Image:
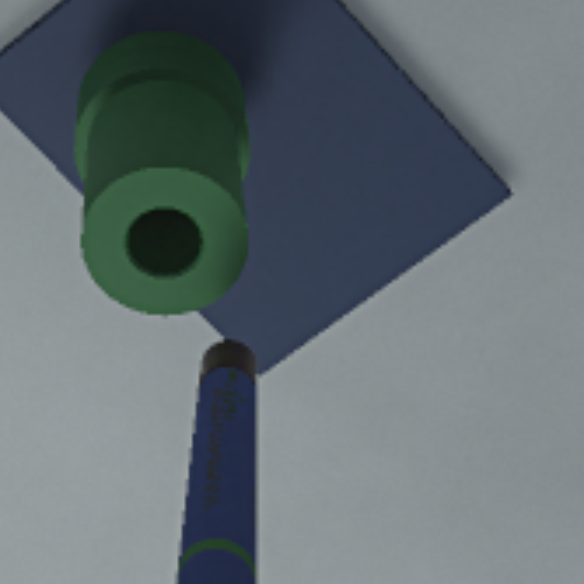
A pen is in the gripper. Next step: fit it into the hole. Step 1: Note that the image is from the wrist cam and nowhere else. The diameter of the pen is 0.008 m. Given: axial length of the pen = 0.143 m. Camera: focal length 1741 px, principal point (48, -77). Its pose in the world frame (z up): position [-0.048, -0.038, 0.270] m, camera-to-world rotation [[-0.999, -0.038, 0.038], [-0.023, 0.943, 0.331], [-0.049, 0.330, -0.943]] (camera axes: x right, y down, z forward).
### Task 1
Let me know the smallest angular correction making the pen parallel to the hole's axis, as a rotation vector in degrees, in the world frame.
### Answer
[-17, -5, 0]
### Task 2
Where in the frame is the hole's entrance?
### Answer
(164, 242)
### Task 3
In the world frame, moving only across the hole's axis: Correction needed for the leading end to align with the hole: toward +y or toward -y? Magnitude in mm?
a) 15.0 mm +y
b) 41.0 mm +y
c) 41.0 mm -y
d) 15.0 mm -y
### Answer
d
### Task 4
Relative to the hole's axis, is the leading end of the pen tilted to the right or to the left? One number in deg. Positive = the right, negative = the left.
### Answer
3
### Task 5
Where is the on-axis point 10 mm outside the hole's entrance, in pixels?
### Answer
(165, 278)
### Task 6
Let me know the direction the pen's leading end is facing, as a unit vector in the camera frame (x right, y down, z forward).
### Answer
[0.12, -0.04, 0.99]
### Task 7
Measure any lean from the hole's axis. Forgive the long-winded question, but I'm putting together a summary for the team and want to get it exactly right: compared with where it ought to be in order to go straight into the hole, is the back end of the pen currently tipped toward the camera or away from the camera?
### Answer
Toward
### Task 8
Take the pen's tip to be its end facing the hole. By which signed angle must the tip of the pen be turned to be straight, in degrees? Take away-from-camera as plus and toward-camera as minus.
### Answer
-17°
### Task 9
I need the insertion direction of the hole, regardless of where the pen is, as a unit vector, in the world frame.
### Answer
[0.00, 0.00, -1.00]
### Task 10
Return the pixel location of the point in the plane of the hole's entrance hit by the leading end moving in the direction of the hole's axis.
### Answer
(226, 335)
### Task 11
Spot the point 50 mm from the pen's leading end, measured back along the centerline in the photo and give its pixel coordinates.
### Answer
(222, 492)
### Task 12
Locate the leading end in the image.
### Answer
(229, 365)
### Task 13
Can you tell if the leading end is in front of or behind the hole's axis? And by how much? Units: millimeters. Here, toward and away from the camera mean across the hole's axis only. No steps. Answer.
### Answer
behind, 15.9 mm
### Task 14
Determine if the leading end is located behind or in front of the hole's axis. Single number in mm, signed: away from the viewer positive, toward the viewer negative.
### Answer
15.9
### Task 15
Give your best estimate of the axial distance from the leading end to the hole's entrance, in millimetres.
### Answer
7.7 mm
